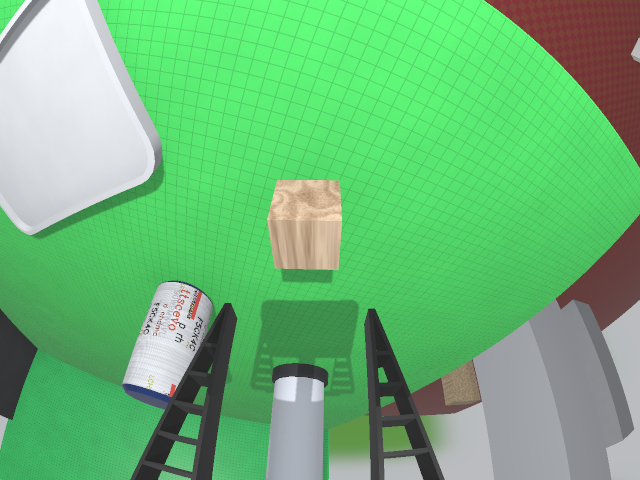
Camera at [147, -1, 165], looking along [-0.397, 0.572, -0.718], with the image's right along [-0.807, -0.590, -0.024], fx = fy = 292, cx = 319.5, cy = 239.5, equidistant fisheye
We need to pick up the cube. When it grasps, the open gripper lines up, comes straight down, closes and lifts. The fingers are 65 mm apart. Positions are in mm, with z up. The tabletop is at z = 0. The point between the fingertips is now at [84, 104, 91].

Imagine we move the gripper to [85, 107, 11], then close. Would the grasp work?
Yes
